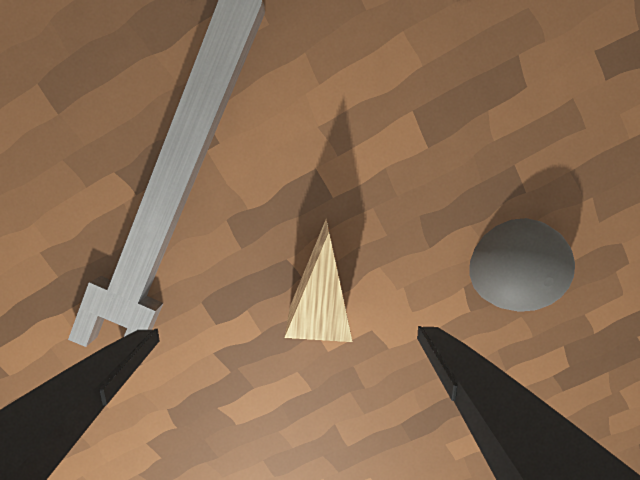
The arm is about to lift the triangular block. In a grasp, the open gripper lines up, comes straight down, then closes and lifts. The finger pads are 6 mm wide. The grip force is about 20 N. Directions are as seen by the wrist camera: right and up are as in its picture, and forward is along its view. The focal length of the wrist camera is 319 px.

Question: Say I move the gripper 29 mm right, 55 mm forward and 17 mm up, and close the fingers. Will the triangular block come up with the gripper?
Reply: Yes
